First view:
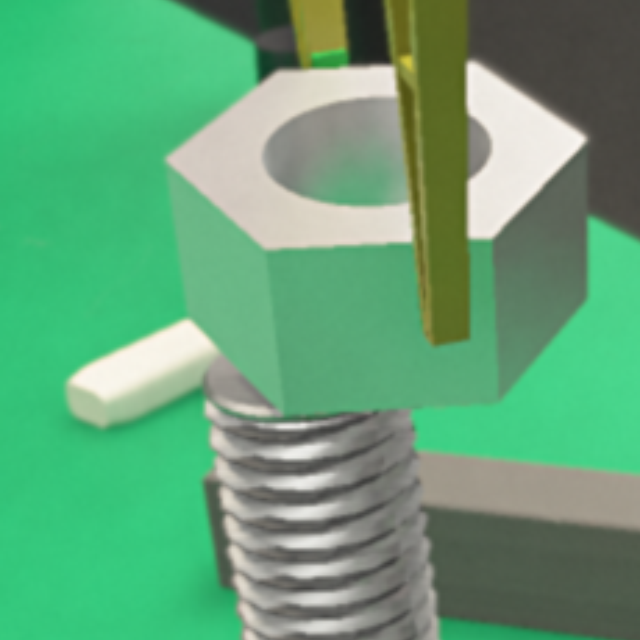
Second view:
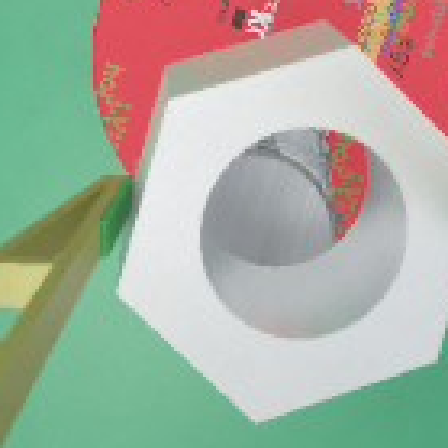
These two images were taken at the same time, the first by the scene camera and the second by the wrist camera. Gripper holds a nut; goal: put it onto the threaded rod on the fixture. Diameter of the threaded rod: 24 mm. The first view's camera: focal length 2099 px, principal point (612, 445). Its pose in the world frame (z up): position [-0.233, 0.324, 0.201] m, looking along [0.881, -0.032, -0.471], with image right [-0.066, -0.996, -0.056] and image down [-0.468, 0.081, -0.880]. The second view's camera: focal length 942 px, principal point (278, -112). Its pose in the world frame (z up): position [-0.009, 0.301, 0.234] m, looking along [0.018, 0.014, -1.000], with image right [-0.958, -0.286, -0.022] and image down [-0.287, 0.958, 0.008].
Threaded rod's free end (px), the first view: (303, 364)
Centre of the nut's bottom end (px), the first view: (390, 311)
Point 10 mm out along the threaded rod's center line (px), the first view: (292, 283)
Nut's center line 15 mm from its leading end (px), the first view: (381, 193)
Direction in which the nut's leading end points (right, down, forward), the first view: [0.00, 0.80, 0.60]
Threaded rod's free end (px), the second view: (254, 232)
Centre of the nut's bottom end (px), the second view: (281, 177)
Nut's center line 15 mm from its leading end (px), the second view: (298, 216)
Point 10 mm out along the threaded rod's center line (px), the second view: (251, 260)
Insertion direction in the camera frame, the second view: [0.02, -0.01, 1.00]
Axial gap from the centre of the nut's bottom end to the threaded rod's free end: 6 mm
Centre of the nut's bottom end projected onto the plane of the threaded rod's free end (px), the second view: (282, 164)
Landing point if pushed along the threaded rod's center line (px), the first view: (396, 360)
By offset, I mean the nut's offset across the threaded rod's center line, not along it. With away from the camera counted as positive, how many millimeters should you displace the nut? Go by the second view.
10 mm
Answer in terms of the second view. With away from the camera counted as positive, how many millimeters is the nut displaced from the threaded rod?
-10 mm
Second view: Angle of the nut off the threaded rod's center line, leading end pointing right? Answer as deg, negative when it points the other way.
-9.0
